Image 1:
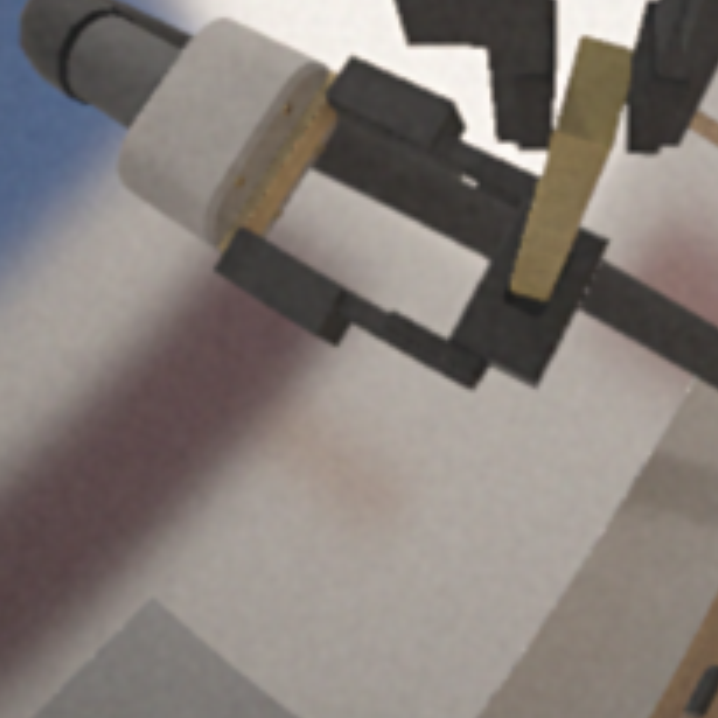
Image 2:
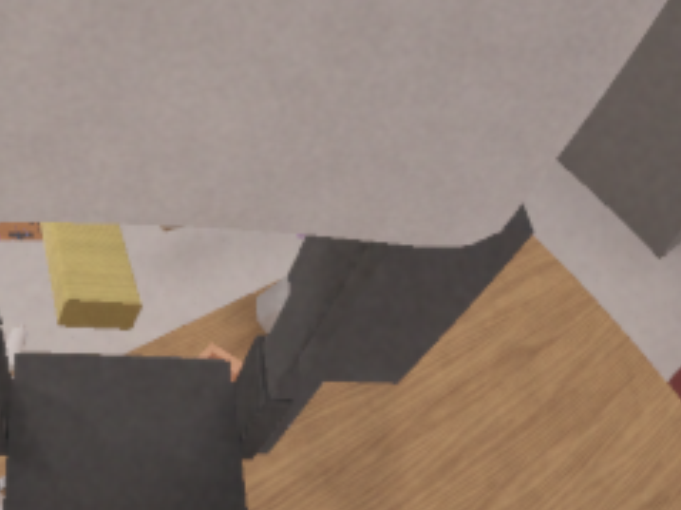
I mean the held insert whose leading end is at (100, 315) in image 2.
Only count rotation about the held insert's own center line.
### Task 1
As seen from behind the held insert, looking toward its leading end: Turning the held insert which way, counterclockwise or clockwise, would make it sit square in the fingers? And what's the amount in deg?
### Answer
13° counterclockwise
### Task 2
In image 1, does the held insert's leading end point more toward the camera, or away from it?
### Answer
Away
